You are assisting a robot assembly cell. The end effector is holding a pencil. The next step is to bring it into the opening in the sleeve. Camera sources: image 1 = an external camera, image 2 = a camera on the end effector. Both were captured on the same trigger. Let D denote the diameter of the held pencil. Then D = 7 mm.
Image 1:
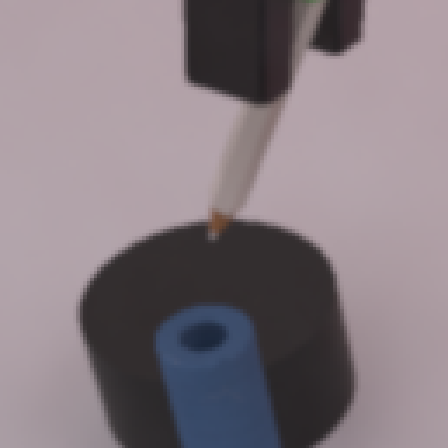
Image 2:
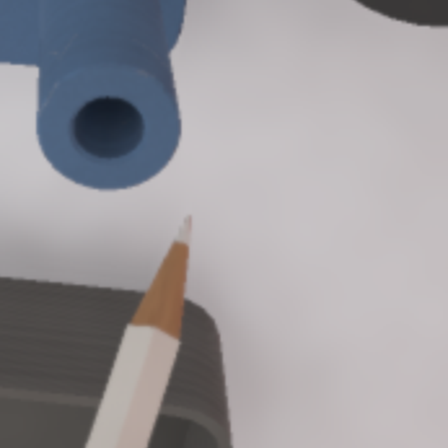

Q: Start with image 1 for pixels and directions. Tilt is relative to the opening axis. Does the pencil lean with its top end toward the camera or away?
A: toward

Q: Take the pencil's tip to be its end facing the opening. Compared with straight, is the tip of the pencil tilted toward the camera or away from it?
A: The tip is tilted 29° away from the camera.

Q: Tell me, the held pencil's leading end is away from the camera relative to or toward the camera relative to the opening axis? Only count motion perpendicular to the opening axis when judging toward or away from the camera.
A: Away

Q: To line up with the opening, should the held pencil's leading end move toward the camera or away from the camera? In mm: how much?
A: 7 mm toward

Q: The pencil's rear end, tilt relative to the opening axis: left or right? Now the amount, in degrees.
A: 15° right

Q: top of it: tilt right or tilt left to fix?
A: left
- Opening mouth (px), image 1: (204, 334)
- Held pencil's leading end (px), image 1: (212, 238)
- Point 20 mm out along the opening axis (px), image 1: (183, 251)
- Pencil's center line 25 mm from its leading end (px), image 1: (235, 176)
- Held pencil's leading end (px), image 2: (189, 216)
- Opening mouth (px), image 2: (109, 130)
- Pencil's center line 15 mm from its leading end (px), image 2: (154, 332)
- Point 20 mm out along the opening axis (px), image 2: (113, 220)
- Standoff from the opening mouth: 16 mm
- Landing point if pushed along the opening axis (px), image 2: (178, 143)
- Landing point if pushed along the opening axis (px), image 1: (228, 305)
